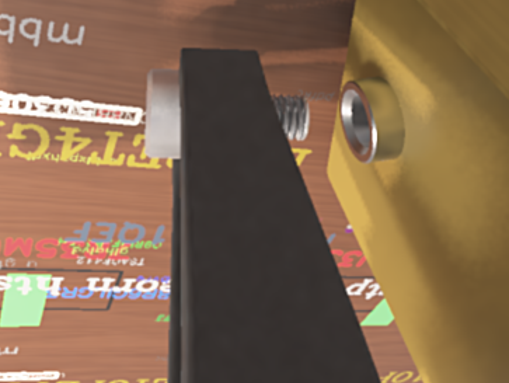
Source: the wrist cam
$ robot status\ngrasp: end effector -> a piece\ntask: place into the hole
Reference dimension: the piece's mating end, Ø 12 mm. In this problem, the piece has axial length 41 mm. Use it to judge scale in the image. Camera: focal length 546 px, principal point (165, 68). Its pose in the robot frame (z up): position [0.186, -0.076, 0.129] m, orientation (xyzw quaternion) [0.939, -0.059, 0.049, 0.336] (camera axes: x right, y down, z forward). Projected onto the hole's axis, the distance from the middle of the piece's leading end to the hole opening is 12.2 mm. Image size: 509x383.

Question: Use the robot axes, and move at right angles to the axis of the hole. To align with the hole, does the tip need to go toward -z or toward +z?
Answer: +z

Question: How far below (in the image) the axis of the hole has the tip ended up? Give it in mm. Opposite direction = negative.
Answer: -3.1

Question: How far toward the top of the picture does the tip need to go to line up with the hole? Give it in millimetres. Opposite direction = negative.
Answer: -3.1

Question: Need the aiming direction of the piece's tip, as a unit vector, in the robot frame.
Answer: [0.98, -0.12, 0.13]

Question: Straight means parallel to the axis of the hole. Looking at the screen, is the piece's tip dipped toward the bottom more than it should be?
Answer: Yes

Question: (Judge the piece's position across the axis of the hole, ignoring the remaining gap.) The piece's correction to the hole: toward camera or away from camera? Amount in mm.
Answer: Toward camera, 3.0 mm.

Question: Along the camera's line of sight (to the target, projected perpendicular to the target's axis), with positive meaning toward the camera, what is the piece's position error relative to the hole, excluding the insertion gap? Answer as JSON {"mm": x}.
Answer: {"mm": -3.0}

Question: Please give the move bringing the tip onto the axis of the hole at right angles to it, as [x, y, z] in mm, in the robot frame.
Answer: [0.0, 0.1, 4.3]

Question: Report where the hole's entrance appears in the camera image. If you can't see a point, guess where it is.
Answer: (355, 122)

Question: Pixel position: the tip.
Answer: (303, 117)

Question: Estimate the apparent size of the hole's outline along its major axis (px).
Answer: 53 px

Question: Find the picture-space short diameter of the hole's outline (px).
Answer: 20 px

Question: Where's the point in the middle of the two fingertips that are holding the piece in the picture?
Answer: (211, 108)

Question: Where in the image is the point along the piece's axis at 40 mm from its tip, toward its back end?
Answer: (149, 112)

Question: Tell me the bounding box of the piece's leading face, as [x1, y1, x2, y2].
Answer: [297, 95, 309, 140]

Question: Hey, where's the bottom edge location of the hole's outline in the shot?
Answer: (360, 148)

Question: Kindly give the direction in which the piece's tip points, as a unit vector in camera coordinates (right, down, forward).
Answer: [1.00, 0.04, 0.03]

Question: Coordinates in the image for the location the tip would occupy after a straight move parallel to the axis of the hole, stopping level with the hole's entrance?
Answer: (348, 110)

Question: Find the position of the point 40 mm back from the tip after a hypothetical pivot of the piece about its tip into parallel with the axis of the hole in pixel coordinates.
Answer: (150, 140)
